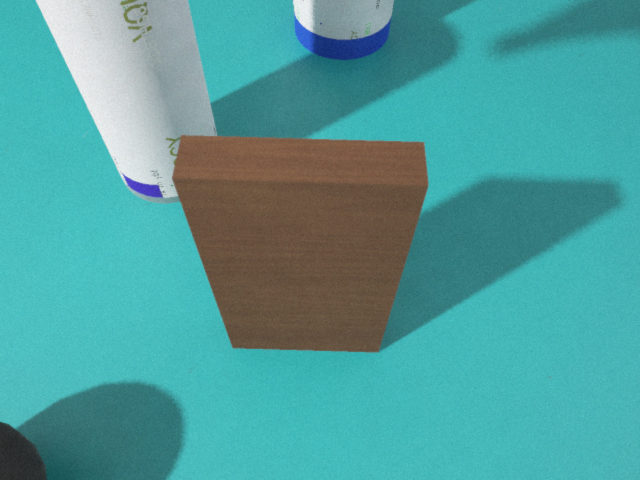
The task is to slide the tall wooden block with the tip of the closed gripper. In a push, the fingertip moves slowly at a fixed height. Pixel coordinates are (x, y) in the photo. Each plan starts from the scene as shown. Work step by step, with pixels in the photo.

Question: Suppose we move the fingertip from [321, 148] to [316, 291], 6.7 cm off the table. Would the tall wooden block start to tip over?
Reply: Center of mass: [304, 271]
The push is 6.7 cm up, and the edge of the base is 0.7 cm past the center of mass.
Tipping takes table friction over about 0.1, and most tables have more.
Answer: Yes

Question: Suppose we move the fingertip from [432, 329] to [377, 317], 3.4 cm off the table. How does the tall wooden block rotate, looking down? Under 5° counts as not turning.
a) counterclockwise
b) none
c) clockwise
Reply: Center of mass: [304, 271]
The line of the push goes through the center of mass.
That leaves almost no lever to turn it.
Answer: b
